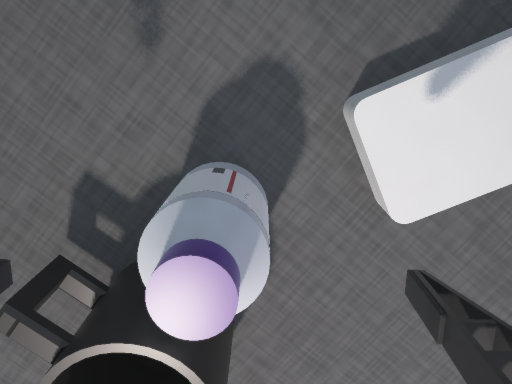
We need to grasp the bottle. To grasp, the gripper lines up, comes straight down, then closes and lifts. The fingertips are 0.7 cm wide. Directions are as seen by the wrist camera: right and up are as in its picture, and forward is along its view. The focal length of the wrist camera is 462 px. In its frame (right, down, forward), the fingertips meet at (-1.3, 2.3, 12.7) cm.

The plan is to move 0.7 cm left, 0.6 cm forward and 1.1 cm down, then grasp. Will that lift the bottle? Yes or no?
No

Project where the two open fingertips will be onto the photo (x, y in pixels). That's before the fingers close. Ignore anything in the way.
(0, 305) and (375, 314)
